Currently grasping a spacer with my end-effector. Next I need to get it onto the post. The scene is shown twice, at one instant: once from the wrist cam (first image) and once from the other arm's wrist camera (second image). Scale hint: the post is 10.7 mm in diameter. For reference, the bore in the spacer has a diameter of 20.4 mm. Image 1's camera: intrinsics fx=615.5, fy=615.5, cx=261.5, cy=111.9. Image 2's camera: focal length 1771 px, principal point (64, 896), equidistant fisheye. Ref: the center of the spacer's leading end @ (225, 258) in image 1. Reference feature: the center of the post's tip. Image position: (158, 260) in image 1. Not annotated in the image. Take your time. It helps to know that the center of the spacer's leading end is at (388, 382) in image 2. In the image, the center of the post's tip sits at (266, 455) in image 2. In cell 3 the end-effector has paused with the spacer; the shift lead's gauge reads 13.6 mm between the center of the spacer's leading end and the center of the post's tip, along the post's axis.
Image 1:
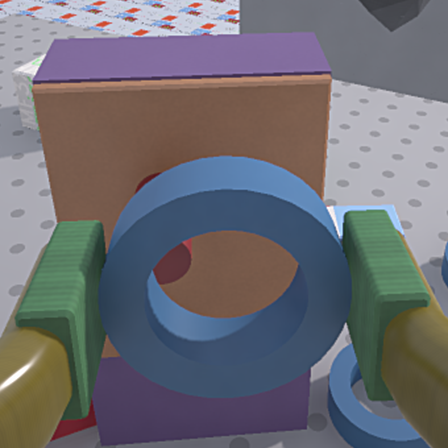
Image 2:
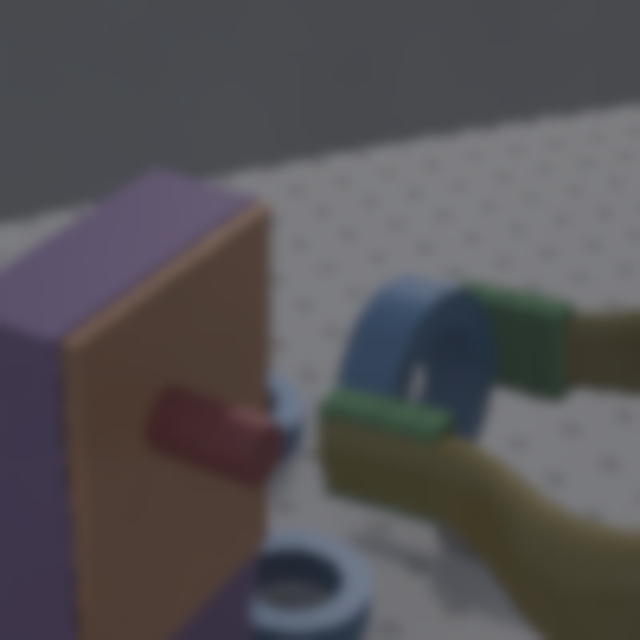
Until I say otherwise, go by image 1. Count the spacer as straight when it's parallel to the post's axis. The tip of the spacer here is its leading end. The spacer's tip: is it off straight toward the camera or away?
Away, by 7°.
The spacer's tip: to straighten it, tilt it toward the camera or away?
Toward, by 7°.
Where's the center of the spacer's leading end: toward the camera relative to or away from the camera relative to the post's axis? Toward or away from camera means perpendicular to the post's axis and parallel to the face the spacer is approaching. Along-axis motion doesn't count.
toward
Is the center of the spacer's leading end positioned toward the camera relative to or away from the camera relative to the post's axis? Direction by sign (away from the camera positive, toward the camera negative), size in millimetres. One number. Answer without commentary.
-12.4
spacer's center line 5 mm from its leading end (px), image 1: (226, 280)
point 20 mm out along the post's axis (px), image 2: (387, 500)
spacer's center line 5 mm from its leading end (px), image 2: (419, 389)
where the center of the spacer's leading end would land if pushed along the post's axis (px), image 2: (306, 354)
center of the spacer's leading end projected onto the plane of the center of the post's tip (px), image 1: (222, 199)
